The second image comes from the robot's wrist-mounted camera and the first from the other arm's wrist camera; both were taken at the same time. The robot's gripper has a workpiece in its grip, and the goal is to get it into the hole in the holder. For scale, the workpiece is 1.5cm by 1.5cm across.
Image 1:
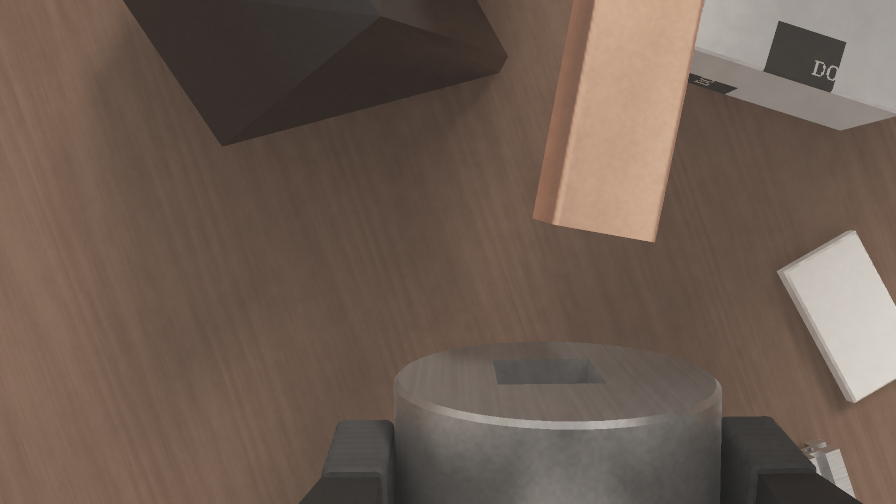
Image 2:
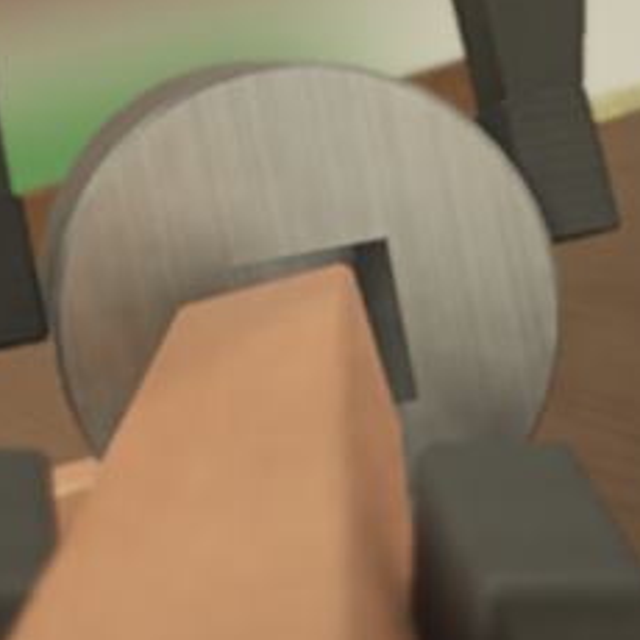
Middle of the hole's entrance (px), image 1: [545, 370]
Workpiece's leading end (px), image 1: [590, 229]
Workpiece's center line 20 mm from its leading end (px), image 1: [617, 94]
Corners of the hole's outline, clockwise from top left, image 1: [492, 359], [587, 358], [606, 383], [497, 384]
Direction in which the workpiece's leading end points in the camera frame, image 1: [-0.18, 0.98, 0.09]
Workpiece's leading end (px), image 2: [287, 373]
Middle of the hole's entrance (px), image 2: [322, 334]
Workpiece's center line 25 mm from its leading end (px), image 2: [276, 439]
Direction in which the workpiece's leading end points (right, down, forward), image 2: [0.18, 0.00, 0.98]
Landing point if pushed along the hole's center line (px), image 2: [251, 338]
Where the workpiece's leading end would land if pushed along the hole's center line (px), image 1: [589, 371]

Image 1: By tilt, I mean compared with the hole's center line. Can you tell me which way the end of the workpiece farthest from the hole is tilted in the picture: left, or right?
Right

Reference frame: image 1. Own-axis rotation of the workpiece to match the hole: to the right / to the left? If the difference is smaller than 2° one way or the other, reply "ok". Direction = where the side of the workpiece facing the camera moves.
Left

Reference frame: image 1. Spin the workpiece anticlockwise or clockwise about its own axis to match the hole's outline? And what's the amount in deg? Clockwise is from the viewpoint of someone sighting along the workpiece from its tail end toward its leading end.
6° clockwise

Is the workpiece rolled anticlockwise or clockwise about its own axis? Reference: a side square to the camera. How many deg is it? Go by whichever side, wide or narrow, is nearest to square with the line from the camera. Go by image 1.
16° anticlockwise

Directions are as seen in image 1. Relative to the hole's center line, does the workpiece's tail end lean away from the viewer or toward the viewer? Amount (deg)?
2° away

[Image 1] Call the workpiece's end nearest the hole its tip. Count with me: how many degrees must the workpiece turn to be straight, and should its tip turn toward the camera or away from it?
2 degrees, away from the camera.

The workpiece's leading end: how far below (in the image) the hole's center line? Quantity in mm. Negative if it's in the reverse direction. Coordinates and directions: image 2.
0

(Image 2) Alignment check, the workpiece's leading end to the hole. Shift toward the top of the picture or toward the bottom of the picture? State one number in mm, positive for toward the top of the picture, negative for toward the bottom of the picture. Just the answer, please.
0

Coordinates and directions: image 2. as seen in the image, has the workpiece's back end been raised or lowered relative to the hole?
it's been lowered.

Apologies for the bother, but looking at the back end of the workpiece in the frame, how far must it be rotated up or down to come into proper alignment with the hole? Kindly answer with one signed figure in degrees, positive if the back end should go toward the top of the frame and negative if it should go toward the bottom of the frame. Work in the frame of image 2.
+2°
